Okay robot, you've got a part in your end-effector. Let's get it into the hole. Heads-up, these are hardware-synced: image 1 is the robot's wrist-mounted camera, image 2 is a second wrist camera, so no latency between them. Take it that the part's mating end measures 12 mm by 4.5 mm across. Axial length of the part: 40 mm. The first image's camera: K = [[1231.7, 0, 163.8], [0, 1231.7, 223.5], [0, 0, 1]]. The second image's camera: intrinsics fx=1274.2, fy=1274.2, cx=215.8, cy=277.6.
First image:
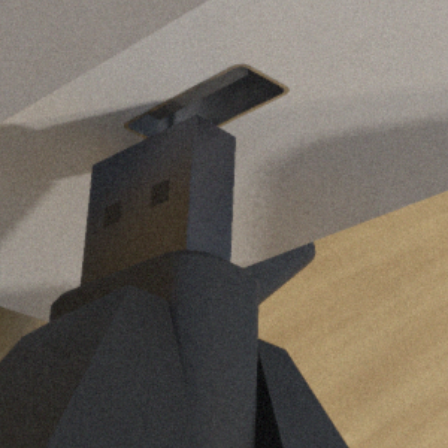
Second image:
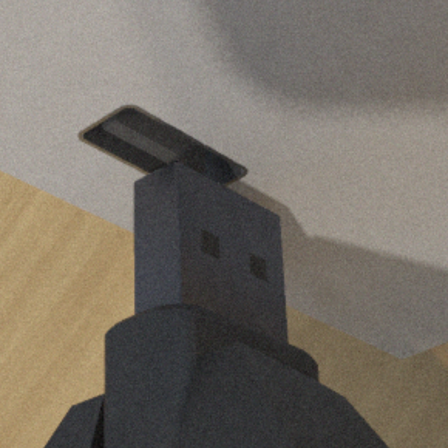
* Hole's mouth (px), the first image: (204, 108)
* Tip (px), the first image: (162, 149)
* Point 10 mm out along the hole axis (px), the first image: (204, 227)
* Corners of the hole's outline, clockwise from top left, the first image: (124, 125), (241, 64), (288, 90), (171, 147)
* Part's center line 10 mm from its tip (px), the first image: (153, 265)
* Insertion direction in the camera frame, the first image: [0.02, -0.91, 0.42]
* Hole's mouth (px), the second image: (165, 154)
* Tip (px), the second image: (208, 197)
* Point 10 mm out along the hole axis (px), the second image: (172, 274)
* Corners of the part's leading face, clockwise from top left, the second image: (131, 180), (176, 157), (281, 214), (237, 233)
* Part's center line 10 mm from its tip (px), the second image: (213, 319)
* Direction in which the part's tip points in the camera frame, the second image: [-0.04, -0.90, 0.43]
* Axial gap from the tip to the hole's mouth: 1.8 mm
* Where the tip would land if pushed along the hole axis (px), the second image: (207, 177)
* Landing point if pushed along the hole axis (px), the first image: (162, 129)

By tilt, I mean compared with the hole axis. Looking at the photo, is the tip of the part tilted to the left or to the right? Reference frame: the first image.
To the right.

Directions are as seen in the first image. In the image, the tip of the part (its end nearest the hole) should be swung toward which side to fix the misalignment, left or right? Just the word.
left

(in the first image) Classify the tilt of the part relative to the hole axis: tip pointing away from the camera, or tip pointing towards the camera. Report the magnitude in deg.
Away, 2°

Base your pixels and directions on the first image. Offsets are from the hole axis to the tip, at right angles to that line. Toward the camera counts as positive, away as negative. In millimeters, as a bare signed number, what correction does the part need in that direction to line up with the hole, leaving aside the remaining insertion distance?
3.3

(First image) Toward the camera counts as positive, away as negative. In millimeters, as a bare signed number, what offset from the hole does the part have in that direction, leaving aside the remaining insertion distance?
-3.3

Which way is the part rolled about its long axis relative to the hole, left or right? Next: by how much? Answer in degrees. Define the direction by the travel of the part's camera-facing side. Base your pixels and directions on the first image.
0°
